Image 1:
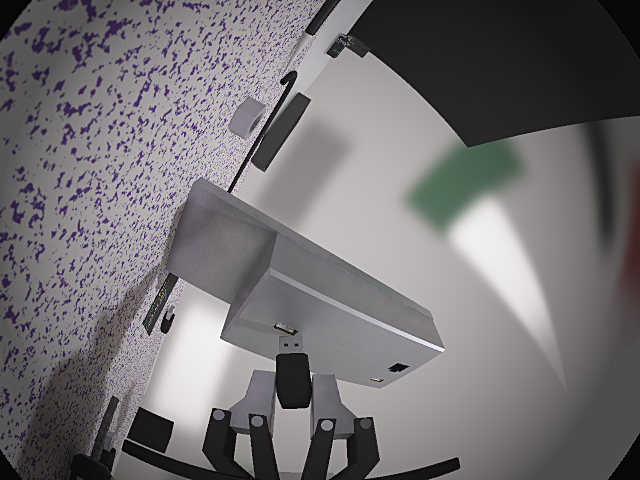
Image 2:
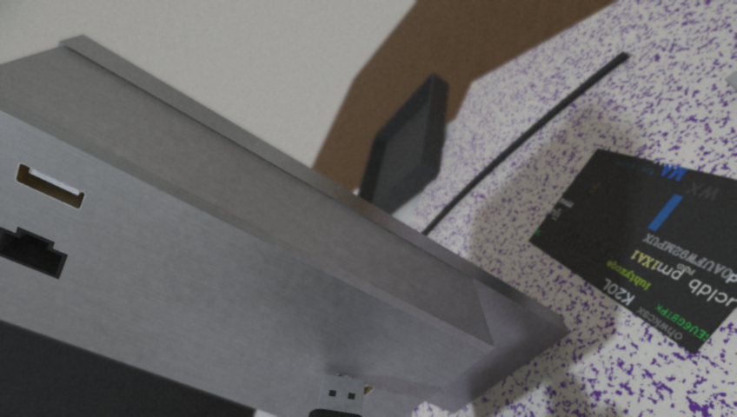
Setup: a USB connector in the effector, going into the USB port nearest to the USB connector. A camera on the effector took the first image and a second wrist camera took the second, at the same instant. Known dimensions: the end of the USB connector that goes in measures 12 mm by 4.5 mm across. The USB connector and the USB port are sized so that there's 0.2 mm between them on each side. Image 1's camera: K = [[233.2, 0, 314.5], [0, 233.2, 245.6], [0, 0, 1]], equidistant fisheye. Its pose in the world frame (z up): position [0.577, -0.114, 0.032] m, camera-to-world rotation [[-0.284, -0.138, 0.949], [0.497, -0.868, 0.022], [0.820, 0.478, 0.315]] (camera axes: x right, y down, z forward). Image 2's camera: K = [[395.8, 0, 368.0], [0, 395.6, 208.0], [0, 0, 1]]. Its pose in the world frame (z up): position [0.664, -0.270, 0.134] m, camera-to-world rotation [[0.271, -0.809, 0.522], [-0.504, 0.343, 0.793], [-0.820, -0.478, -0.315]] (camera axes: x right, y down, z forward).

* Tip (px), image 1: x=290, y=338
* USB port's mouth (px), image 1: x=285, y=329
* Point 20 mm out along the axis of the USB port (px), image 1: x=282, y=363
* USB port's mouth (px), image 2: x=352, y=384
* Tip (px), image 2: x=344, y=381
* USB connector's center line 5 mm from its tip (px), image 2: x=342, y=397
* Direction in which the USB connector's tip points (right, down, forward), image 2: [0.10, -0.53, 0.84]
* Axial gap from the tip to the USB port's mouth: 2 mm
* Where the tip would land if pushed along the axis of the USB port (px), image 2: x=345, y=374
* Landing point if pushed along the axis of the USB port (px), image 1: x=290, y=334
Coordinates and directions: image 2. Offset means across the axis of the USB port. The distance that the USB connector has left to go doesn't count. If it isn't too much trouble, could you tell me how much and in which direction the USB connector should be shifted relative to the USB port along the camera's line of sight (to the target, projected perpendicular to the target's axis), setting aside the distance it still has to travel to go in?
5 mm away from the camera
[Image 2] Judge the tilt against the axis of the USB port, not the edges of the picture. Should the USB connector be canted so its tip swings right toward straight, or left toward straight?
Left
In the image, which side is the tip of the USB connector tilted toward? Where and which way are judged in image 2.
Right
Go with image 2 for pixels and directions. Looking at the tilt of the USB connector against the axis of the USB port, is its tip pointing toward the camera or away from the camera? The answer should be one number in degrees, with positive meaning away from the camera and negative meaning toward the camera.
1
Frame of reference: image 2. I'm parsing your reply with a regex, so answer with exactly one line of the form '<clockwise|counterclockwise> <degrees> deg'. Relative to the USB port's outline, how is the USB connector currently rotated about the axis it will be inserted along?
counterclockwise 30 deg
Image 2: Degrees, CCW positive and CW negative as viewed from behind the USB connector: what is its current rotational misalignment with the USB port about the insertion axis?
30°
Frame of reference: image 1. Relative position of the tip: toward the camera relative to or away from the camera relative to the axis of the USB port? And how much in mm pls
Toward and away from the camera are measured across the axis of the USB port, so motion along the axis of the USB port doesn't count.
Away, 5 mm
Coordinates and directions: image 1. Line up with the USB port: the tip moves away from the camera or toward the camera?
Toward
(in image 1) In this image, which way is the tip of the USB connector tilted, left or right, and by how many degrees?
Left, 6 degrees
